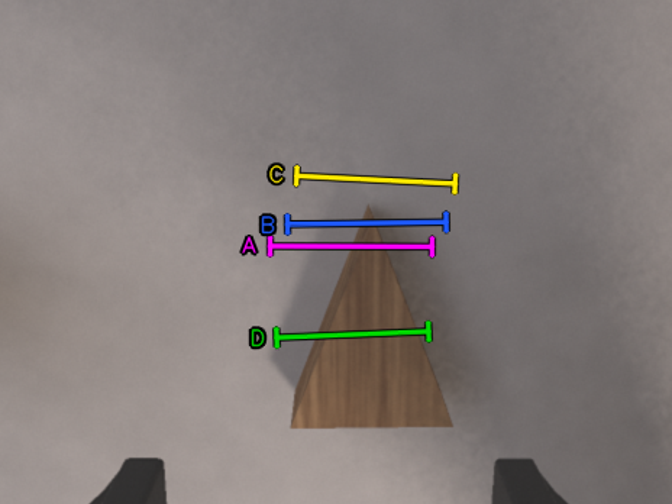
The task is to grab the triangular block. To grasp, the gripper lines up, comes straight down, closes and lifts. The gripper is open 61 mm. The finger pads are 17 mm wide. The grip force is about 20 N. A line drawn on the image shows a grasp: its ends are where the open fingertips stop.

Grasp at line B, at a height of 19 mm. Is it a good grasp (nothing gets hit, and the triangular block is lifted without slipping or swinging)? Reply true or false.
true
